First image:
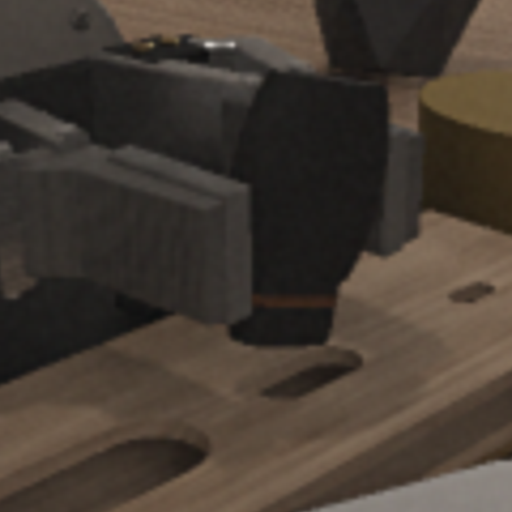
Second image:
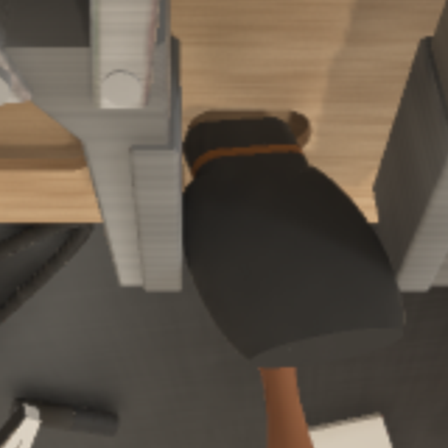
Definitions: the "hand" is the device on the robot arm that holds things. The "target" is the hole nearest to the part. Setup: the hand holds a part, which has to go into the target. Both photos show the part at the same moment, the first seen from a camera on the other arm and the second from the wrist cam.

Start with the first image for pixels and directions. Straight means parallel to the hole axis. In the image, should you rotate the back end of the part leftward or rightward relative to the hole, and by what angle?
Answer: Leftward, 11°
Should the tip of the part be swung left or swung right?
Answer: It should be swung right.
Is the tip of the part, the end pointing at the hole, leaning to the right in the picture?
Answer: No
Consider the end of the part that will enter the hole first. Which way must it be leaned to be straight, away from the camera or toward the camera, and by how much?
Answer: Away from the camera, 11°
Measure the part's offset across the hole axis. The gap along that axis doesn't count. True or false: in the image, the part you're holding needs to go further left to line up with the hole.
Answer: False
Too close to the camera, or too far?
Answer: Too far.
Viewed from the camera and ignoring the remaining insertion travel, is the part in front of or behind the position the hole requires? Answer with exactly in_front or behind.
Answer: behind
